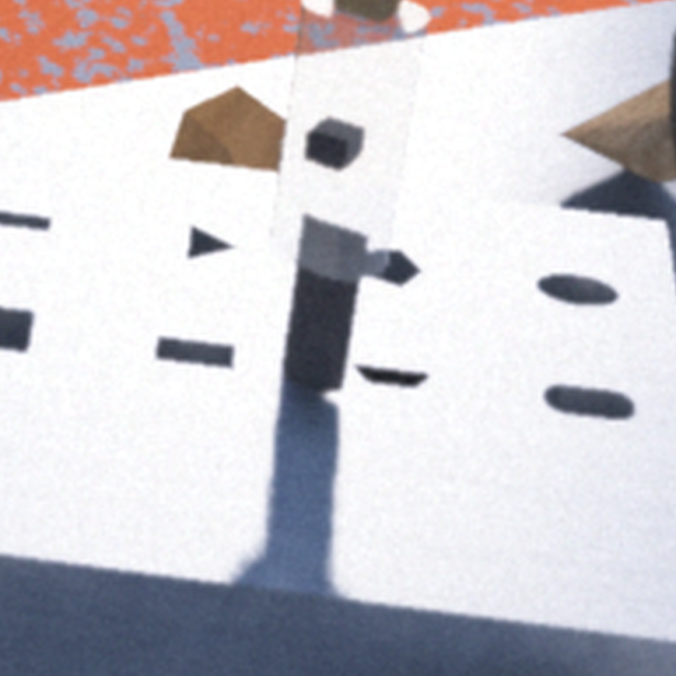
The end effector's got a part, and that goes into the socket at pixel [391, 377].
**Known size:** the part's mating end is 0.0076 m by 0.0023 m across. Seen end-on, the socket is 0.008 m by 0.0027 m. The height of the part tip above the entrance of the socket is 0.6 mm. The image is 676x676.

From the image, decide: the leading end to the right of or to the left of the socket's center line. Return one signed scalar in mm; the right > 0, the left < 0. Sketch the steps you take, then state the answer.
Leading end at [307, 382], socket at [391, 377]
Gap along the axis ≈ 0.6 mm
Pushed straight in, it lands at [306, 386]
Its miss has a component of 81.3 px to the left
Scale that way ≈ 9.53 px/mm
Offset = 81.3 / 9.53 = 8.5 mm
Final answer: -8.5

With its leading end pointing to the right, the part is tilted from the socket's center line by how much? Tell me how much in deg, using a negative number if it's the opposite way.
+2

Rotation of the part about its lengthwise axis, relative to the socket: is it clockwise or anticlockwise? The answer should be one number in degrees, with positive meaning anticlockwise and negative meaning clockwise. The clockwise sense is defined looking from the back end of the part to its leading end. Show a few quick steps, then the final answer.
Across its leading end, its midline runs from [276, 370] to [338, 394]
Matched to the socket, that would run from [273, 378] to [342, 386]
So it's rolled about 27° clockwise
Final answer: -27

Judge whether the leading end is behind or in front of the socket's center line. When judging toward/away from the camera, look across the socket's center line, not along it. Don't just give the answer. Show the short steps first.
Leading end at [307, 382], socket at [391, 377]
Gap along the axis ≈ 0.6 mm
Pushed straight in, it lands at [306, 386]
Its miss has a component of 26.7 px toward the viewer
Scale that way ≈ 6.33 px/mm
Offset = 26.7 / 6.33 = 4.2 mm
Final answer: In front

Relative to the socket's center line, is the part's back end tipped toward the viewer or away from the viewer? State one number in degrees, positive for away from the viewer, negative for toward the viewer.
+10

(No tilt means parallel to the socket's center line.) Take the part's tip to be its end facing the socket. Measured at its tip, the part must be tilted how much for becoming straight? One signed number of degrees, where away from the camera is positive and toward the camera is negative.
+10°

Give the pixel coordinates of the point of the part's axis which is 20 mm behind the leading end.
[333, 216]

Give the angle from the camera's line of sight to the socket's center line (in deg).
48

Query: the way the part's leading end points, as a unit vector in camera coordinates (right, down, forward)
[-0.08, 0.89, 0.46]

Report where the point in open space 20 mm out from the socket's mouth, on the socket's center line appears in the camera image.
[422, 232]

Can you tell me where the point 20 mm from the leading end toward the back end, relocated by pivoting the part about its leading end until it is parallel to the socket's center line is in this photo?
[334, 236]

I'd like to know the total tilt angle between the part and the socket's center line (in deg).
10
